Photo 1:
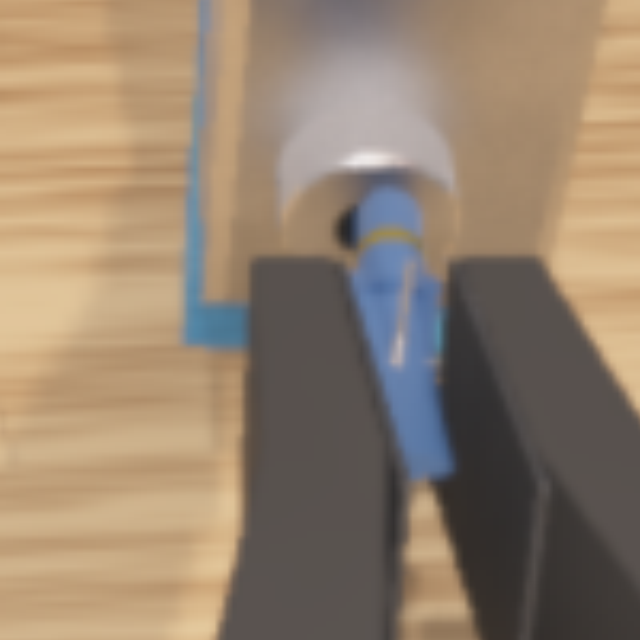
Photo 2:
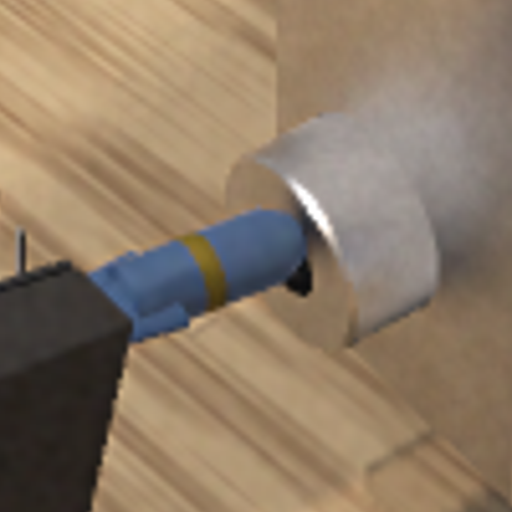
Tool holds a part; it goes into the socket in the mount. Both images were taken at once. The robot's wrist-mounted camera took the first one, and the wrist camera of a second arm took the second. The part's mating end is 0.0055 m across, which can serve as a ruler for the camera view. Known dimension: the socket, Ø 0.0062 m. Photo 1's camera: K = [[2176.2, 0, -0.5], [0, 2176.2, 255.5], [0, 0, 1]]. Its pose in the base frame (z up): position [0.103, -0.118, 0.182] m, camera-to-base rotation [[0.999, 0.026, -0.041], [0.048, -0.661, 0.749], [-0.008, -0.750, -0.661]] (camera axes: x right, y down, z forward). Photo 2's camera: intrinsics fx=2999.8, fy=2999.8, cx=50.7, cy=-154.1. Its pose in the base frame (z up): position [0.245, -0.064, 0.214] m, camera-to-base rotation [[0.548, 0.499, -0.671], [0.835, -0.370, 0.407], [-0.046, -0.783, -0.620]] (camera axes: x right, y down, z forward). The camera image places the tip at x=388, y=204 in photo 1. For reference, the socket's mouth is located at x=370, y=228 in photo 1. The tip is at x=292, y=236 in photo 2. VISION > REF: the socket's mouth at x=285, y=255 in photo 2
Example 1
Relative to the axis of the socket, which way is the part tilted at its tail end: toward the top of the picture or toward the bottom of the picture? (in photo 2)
up

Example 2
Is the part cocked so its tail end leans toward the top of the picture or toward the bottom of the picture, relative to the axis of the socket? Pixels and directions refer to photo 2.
up

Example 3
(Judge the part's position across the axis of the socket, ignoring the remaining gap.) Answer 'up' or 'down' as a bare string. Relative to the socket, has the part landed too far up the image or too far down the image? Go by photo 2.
up

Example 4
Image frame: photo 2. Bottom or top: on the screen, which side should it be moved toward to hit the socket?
bottom

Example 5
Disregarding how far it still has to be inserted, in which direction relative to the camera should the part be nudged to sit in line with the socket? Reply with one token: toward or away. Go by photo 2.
away

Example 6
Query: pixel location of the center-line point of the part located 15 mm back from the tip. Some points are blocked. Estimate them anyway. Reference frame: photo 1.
x=392, y=314

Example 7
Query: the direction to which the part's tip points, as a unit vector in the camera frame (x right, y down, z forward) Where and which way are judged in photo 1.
[0.12, -0.60, 0.79]

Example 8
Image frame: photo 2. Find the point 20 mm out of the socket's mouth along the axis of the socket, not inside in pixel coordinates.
x=48, y=381

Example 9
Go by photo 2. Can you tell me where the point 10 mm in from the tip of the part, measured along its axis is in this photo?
x=168, y=285

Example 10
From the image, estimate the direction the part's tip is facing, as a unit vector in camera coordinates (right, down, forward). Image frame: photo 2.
[0.87, -0.28, 0.40]

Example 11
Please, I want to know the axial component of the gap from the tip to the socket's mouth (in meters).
0.0003

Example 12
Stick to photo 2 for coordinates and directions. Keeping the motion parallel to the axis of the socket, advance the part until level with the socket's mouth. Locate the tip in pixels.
x=296, y=234

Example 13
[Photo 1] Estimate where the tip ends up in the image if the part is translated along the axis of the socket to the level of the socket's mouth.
x=388, y=201

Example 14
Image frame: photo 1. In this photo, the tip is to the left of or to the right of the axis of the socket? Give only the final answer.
right

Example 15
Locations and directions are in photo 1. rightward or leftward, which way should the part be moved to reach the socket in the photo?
leftward
